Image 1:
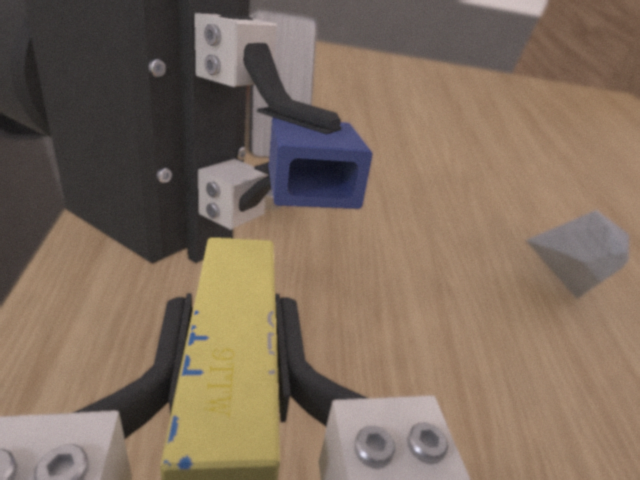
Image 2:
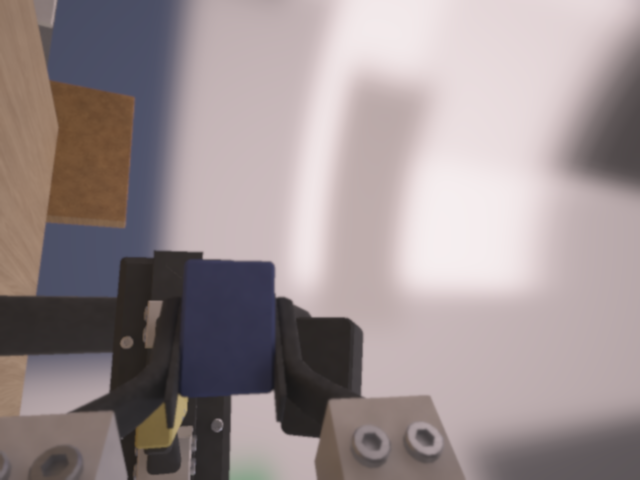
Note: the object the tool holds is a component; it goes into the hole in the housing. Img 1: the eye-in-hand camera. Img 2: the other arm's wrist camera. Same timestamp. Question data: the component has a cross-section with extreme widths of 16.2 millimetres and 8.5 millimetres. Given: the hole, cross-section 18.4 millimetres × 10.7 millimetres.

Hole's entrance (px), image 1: (322, 179)
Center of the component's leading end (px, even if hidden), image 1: (240, 252)
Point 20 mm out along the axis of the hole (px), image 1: (337, 214)
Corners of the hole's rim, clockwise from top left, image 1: (290, 157), (359, 162), (353, 199), (286, 195)
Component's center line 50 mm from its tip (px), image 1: (225, 431)
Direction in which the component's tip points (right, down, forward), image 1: [-0.11, -0.54, 0.84]
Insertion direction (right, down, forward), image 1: [-0.15, -0.51, 0.84]
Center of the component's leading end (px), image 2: (155, 412)
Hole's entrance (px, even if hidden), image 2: (229, 326)
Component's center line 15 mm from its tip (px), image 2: (162, 405)
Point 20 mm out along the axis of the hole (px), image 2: (228, 327)
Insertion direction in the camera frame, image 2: [0.21, -0.20, -0.96]
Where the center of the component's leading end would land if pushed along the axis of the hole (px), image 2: (148, 420)
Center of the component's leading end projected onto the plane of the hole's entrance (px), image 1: (240, 233)
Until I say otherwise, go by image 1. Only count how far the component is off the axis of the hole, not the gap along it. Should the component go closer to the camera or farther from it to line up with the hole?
Closer
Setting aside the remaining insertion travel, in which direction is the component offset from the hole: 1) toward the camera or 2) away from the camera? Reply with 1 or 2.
2
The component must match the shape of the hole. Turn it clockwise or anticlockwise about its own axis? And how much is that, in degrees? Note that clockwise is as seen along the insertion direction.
0°
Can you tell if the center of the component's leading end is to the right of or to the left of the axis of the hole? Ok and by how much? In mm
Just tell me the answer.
Left, 24 mm
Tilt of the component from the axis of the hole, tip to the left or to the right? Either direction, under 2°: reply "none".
Right
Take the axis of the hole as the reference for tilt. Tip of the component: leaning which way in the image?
Right
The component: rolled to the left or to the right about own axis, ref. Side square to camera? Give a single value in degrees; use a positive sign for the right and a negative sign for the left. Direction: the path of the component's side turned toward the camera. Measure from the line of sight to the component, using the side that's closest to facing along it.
-2
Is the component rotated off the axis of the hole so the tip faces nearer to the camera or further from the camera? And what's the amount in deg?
Nearer, 1°
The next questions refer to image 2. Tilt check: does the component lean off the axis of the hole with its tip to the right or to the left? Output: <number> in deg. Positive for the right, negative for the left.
+1
